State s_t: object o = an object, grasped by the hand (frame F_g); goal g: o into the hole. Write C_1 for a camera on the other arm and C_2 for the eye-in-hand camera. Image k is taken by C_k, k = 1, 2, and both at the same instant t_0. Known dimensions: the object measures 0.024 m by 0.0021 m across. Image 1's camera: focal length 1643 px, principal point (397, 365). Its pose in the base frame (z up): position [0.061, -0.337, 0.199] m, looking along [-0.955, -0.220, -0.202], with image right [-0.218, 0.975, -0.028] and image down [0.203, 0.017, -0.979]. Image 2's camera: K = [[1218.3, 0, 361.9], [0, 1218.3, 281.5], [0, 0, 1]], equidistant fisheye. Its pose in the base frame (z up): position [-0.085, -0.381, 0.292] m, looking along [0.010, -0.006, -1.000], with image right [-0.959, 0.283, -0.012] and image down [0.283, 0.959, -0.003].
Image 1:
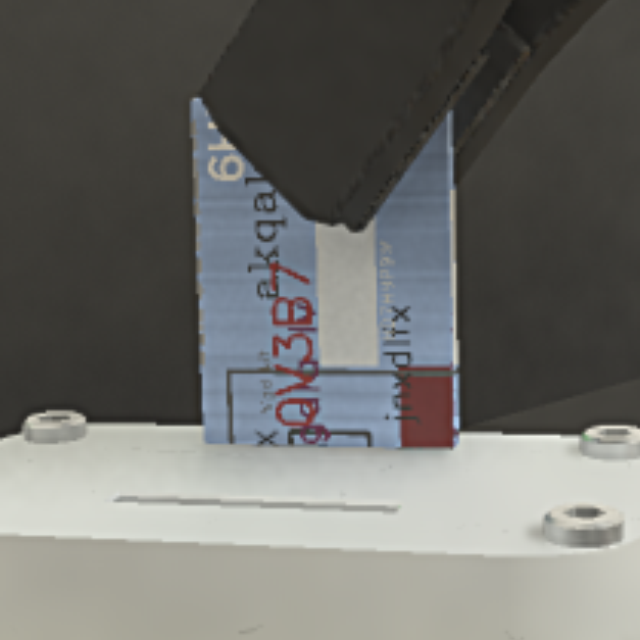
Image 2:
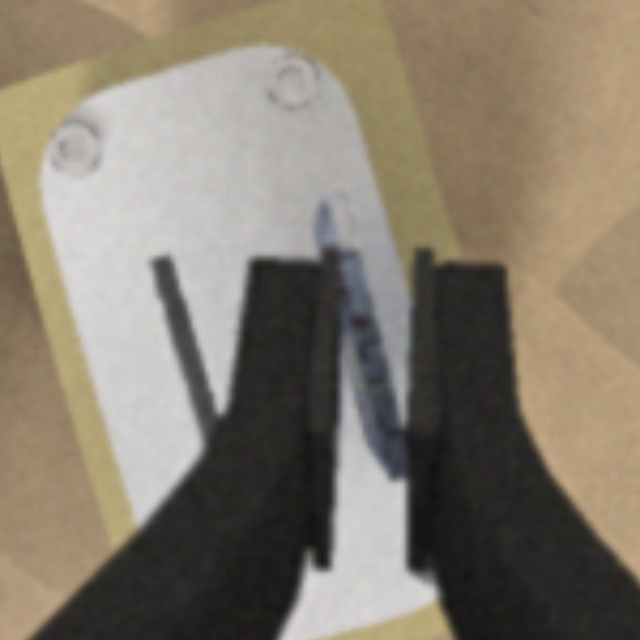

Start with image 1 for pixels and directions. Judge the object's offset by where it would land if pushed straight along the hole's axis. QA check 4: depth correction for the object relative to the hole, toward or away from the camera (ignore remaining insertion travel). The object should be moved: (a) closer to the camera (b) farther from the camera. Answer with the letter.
a

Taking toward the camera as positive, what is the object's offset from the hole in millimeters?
-16.1 mm

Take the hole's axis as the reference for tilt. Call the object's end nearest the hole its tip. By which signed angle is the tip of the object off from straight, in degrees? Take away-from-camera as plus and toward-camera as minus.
-5°

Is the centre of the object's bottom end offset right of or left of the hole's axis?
Right

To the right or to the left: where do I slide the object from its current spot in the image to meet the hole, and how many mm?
To the left, 6.9 mm

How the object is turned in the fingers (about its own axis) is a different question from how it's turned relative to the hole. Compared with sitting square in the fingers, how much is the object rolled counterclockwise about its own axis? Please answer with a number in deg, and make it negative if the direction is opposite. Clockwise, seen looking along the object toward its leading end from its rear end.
15
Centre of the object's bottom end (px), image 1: (329, 444)
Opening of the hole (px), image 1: (252, 501)
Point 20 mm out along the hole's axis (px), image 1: (241, 261)
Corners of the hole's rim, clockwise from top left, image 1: (108, 500), (119, 492), (400, 502), (393, 511)
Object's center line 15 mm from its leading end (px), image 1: (325, 282)
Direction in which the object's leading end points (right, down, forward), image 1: [0.02, 0.99, 0.12]
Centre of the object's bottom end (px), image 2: (349, 335)
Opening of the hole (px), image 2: (191, 363)
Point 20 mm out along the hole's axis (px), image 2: (158, 376)
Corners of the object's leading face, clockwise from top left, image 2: (312, 230), (331, 225), (385, 440), (366, 445)
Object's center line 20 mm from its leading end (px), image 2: (359, 336)
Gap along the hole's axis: 0.4 mm
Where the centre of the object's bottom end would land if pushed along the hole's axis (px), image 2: (349, 335)
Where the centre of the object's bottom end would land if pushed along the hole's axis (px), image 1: (329, 449)

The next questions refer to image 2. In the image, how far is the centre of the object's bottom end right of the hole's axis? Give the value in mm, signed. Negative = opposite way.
17.2

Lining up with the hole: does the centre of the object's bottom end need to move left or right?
Left
